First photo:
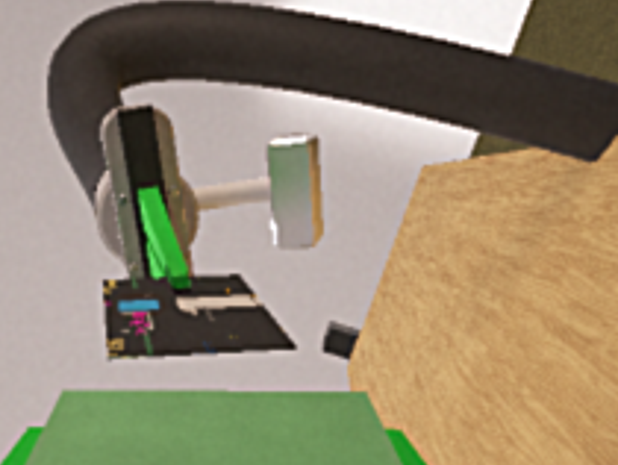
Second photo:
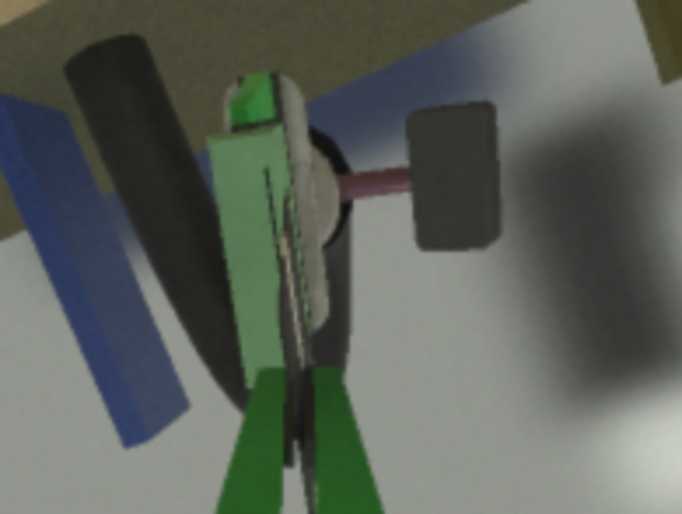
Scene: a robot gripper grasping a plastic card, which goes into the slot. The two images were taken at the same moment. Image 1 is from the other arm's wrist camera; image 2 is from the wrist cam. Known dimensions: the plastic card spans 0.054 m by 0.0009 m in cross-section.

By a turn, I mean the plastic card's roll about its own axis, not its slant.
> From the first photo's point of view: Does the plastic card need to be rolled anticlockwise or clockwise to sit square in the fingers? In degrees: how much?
7 degrees anticlockwise
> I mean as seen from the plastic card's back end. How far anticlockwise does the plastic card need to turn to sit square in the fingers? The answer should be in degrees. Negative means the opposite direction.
-7
